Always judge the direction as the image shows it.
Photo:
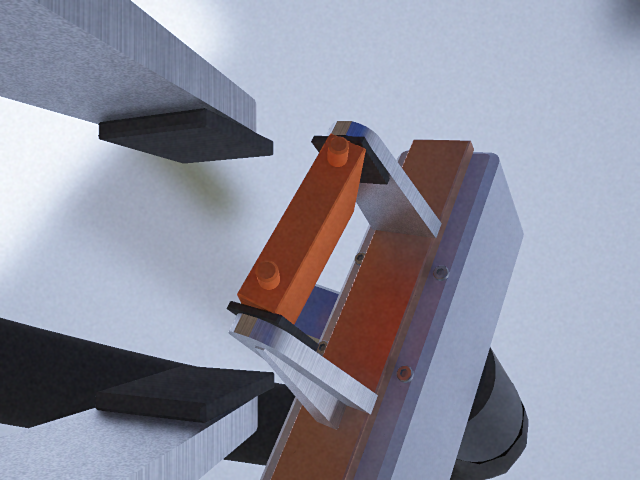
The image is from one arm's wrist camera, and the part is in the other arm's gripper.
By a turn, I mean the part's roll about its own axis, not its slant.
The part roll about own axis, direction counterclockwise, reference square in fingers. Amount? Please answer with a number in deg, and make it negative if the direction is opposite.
-4
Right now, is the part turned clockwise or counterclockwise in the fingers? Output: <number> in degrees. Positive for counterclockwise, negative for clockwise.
-4
